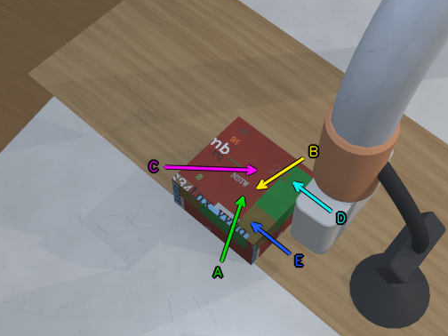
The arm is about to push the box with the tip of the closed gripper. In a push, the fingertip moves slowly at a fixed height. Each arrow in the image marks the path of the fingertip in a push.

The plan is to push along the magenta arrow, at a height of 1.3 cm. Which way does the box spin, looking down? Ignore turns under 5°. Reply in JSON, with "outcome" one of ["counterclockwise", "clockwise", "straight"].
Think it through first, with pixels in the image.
The push goes from (165, 167) to (255, 170).
In the image, it goes mostly right.
The center of mass is at (244, 189). Projected to the push's height, it's at (244, 194).
The push's line passes above the center of mass.
Pushing right, above the center of mass, turns it clockwise.
Answer: {"outcome": "clockwise"}
